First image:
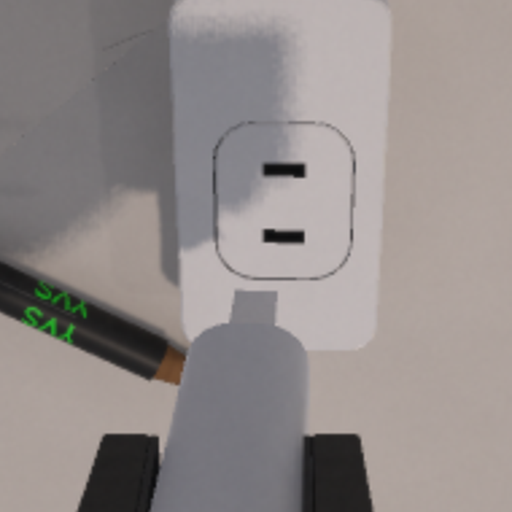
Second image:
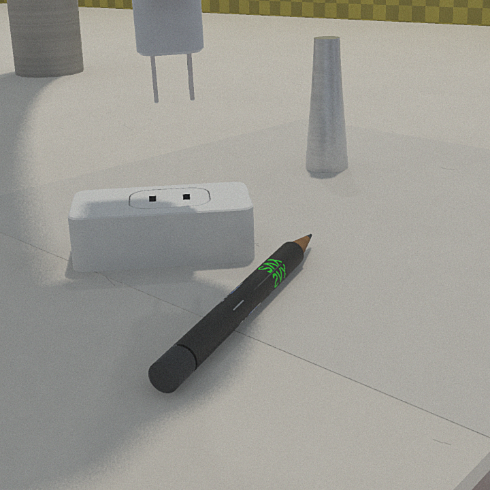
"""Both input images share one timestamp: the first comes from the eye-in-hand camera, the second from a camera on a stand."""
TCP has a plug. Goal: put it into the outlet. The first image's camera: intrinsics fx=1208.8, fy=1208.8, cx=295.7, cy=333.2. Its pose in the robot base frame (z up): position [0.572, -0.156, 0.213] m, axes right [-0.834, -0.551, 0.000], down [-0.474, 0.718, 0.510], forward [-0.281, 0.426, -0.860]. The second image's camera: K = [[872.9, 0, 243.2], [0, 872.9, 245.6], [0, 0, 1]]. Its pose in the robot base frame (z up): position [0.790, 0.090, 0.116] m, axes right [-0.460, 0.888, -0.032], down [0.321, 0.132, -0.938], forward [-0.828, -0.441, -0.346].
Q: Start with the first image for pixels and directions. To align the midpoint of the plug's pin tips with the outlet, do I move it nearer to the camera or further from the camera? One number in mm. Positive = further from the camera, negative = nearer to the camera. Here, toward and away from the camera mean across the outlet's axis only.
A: -4.0

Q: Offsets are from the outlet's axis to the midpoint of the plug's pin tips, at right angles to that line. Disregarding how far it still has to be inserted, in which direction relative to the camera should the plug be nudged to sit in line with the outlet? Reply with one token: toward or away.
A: toward

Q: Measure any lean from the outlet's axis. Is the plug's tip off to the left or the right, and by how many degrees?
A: The right, 2°
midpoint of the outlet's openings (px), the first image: [283, 203]
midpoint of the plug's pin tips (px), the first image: [257, 331]
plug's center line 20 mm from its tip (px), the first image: [247, 404]
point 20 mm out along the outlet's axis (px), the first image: [282, 255]
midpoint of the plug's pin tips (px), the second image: [174, 100]
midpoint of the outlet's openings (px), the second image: [169, 197]
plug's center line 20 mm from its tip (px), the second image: [169, 43]
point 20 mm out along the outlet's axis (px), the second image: [166, 145]
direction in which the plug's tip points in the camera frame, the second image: [0.05, 0.92, 0.38]
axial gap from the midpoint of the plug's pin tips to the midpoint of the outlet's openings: 37.2 mm
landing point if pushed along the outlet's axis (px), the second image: [180, 200]
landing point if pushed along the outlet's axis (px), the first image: [263, 224]

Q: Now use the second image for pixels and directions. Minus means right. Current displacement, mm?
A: -3.9 mm

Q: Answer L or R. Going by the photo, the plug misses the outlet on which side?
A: R

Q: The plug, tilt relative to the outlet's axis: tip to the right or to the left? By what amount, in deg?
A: right, 1 deg
